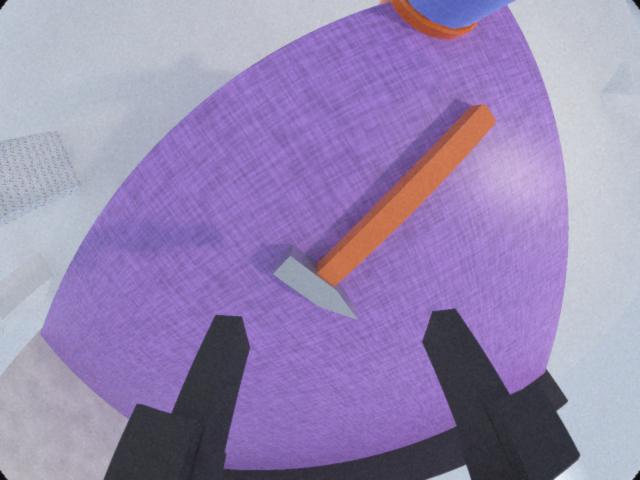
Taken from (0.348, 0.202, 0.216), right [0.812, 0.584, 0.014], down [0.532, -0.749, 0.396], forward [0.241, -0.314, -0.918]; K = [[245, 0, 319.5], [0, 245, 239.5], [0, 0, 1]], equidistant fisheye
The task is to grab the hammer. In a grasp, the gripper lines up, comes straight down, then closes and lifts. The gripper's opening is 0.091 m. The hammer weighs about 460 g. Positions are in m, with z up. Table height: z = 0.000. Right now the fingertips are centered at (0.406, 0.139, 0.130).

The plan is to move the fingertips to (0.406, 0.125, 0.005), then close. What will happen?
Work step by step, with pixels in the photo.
Open fingertips: (272, 245) and (366, 245)
Their height above the table: 0.005 m
Way in: a finger hits the hammer at (371, 241).
Answer: A finger hits the hammer on the way in.
